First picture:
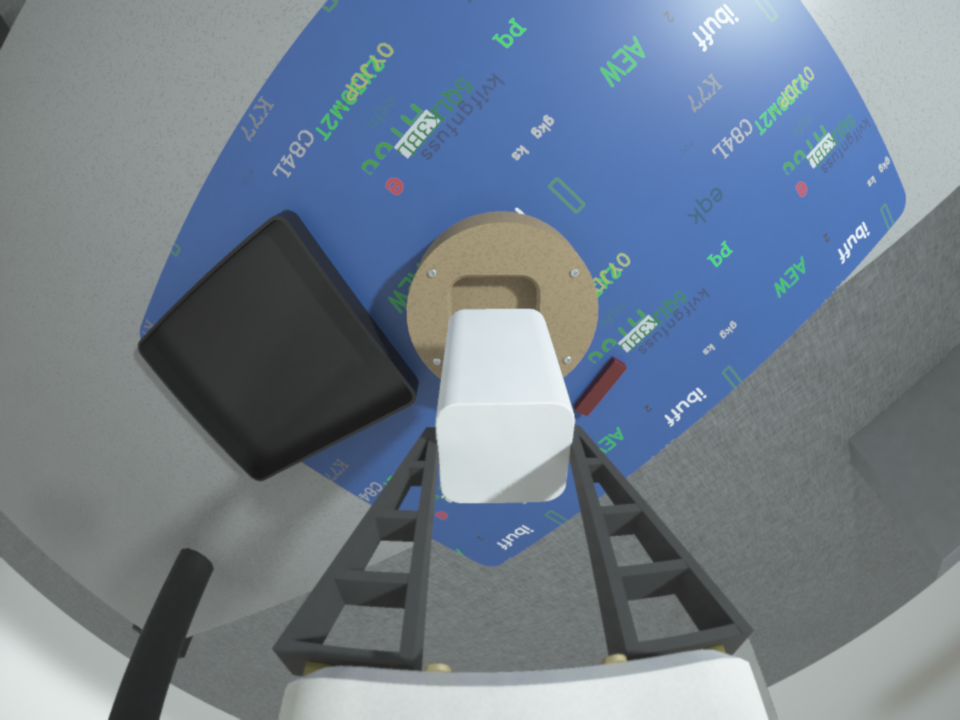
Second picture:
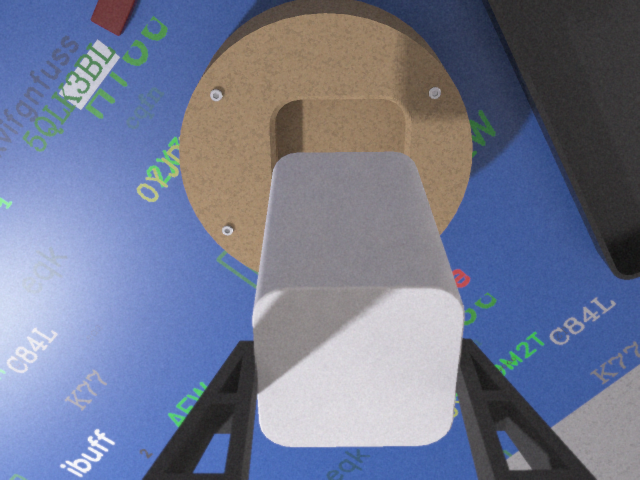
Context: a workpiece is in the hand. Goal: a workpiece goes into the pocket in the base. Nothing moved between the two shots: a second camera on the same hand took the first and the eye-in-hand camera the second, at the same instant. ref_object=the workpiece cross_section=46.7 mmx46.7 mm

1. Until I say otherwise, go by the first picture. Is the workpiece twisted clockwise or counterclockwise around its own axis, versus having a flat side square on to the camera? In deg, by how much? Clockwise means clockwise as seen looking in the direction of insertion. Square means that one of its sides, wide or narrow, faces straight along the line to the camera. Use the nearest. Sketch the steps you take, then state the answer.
Across its tip, its midline runs from [449, 352] to [543, 351]
Square to the camera, that would run from [449, 356] to [543, 348]
So it's rolled about 4° clockwise
=> 4° clockwise
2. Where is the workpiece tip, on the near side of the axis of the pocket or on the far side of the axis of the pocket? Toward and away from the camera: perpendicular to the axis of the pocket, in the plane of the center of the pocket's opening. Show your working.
The first picture: tip at [496, 352], pocket at [493, 318]
The second picture: tip at [344, 217], pocket at [340, 163]
Let g be the gap along the axis, d the offset away from the first picture's camera, and s the offset to the right in the first picture
s ≈ 0.0 mm
In the first picture it looks 16.8 mm out along the axis: 0.4 g + 0.92 d = 16.8
In the second picture it looks 18.0 mm out along the axis: 0.38 g - 0.92 d = 18.0
Solving: g = 44.6 mm, d = -1.1 mm
=> Near side
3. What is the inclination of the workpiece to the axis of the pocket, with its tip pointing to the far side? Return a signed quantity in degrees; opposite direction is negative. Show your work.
Tip at [496, 352]
50 mm back along its center line: [501, 410]
If it were straight, that would be at [501, 410]
The difference has a component of 0.2 px to the far side
At about 2.02 px/mm, that's 0.2 / 2.02 = 0.1 mm
Its rear end leans asin(0.1 / 50) = 0° that way
=> 0
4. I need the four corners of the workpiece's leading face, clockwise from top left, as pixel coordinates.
[447, 309], [545, 308], [540, 391], [451, 392]
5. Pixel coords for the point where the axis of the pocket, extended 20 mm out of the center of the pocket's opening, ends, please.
[495, 333]
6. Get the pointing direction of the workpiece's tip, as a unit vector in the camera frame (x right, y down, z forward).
[0.00, -0.48, 0.88]
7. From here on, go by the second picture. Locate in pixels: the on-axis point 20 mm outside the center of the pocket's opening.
[341, 184]
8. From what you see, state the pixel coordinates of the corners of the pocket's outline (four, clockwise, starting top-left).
[273, 101], [407, 100], [401, 219], [278, 220]
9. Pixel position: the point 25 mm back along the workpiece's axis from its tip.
[347, 255]
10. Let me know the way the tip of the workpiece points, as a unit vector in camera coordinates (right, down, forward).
[-0.01, -0.48, 0.88]
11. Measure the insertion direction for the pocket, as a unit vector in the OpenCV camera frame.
[-0.01, -0.48, 0.88]
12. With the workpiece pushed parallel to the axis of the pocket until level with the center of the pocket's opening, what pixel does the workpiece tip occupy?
[340, 166]
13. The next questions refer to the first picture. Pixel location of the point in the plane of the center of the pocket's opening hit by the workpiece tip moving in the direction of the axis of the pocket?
[493, 316]
